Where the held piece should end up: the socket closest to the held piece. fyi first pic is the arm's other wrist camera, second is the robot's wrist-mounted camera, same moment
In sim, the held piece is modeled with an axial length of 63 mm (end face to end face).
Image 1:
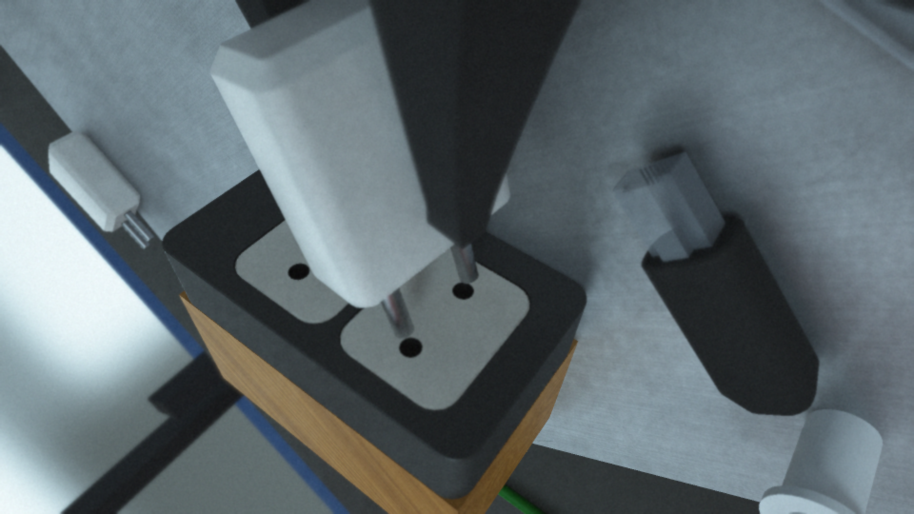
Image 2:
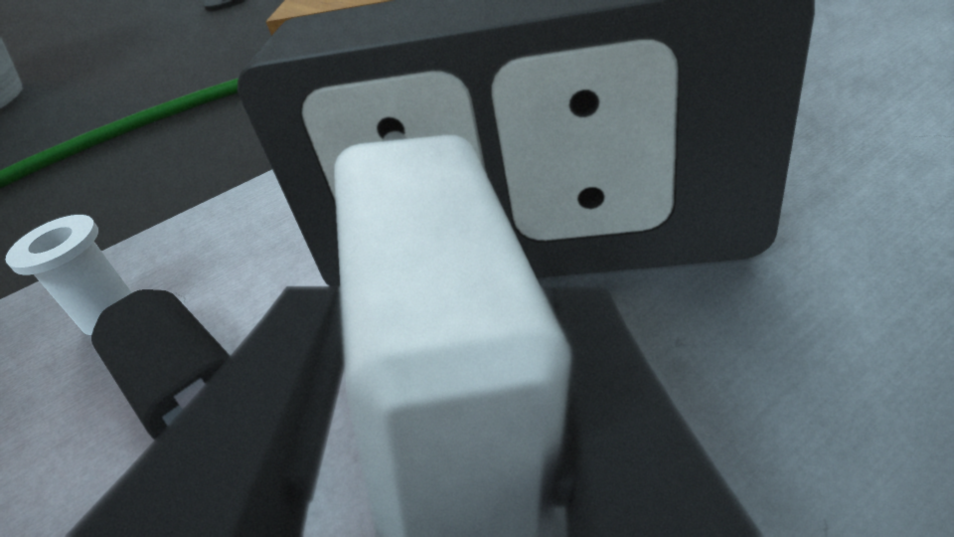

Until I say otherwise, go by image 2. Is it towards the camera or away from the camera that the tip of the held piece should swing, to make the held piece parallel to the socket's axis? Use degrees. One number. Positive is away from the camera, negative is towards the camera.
-10
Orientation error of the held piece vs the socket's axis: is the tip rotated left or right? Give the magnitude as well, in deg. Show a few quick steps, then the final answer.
Tip at (399, 192)
50 mm back along its center line: (448, 404)
If it were straight, that would be at (332, 435)
The difference has a component of 101.1 px right
At about 8.72 px/mm, that's 101.1 / 8.72 = 11.6 mm
Its rear end leans asin(11.6 / 50) = 13° that way, so its tip points left
=> left, 13°
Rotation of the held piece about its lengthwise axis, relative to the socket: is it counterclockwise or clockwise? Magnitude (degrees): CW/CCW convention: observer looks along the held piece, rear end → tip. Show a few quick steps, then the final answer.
Across its tip, its midline runs from (388, 193) to (411, 190)
Matched to the socket, that would run from (388, 195) to (411, 189)
So it's rolled about 10° clockwise
=> clockwise, 10°
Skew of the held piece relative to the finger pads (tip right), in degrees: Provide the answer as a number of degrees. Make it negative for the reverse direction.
-13
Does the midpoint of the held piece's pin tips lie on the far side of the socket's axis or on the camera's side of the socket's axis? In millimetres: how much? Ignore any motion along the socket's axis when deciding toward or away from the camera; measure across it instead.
camera's side, 0.1 mm
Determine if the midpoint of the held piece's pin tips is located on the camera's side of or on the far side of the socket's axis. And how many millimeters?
camera's side, 0.1 mm
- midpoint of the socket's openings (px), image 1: (437, 318)
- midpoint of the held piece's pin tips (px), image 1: (438, 304)
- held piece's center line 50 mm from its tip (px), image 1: (366, 89)
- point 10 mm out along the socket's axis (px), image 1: (438, 290)
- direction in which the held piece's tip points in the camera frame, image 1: [0.21, 0.73, 0.65]
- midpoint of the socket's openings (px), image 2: (404, 176)
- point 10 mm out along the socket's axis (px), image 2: (395, 207)
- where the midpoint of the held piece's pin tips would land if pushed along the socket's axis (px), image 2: (404, 175)
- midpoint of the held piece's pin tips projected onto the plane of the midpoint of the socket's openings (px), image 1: (437, 318)
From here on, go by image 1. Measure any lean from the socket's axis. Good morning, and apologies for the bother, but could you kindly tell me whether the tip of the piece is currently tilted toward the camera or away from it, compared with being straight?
Toward
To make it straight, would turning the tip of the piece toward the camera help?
No
